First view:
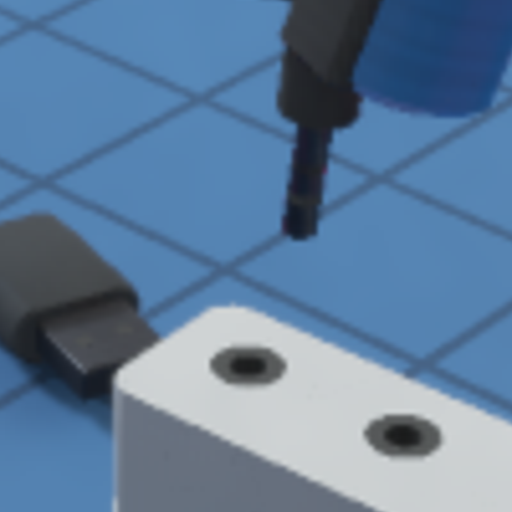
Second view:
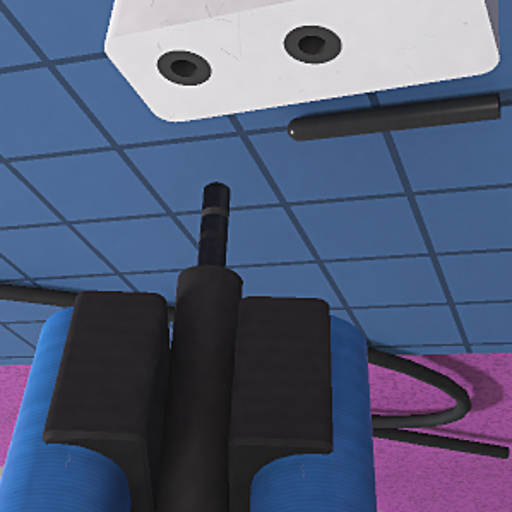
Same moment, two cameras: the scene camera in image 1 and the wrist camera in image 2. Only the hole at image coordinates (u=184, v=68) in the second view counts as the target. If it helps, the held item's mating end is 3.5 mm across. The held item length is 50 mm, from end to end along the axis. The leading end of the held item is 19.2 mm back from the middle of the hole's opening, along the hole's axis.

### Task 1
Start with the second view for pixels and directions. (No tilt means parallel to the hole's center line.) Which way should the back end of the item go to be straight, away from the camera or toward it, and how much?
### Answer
Away from the camera, 4 degrees.
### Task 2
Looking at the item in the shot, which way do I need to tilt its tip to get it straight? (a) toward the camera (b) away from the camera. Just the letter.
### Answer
a
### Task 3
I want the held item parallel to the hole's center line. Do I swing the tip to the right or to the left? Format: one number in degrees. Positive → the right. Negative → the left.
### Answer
+3
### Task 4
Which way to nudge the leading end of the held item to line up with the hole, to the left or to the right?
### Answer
Left
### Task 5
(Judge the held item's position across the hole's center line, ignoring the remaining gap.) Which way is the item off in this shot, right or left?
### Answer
It's off to the right.
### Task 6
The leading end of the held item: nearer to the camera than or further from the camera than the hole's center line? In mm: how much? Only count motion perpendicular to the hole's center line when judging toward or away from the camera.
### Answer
1.7 mm nearer
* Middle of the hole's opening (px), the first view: (248, 366)
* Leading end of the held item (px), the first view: (298, 233)
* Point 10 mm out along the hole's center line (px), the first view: (251, 282)
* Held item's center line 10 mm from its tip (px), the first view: (312, 145)
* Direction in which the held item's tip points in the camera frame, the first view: [-0.12, 0.83, 0.54]
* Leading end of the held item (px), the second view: (217, 187)
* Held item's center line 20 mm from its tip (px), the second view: (206, 325)
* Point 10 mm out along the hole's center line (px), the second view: (173, 127)
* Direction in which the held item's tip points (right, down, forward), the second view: [0.04, -0.86, 0.51]
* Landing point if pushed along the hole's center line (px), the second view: (234, 69)
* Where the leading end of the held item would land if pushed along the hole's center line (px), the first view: (290, 399)
